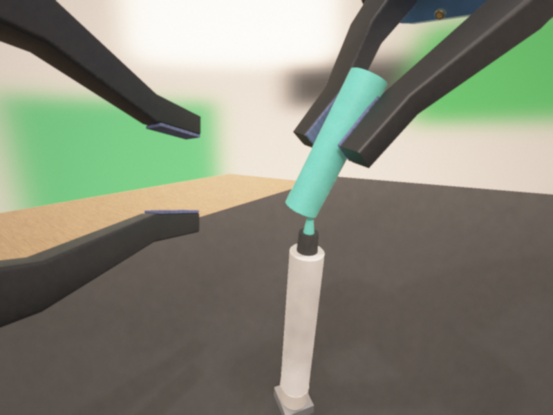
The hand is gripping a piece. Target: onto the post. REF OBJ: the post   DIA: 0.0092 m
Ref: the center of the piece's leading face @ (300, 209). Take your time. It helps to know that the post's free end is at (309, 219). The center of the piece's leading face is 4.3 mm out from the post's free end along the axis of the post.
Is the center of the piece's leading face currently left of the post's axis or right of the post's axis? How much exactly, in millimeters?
4 mm left

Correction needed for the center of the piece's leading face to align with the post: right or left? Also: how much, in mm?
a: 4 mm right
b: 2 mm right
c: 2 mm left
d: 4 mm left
a

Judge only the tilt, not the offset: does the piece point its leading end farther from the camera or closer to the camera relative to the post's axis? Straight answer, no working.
Closer

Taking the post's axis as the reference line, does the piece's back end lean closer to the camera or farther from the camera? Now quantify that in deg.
6.0° farther

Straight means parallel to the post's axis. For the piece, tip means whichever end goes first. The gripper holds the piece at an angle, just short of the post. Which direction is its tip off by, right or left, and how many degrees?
Left, 21.8 degrees

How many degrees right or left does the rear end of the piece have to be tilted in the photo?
21.8° left.

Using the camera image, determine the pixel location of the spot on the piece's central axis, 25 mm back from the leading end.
(329, 153)

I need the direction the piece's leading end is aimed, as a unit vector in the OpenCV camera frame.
[-0.41, 0.86, 0.29]

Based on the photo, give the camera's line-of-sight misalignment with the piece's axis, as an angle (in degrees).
74.8

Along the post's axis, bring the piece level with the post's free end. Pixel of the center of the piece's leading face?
(299, 218)

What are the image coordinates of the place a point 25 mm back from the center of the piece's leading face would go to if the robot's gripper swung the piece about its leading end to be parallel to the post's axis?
(305, 147)

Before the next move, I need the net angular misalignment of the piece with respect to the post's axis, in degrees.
22.5

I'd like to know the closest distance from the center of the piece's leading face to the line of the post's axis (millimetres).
4
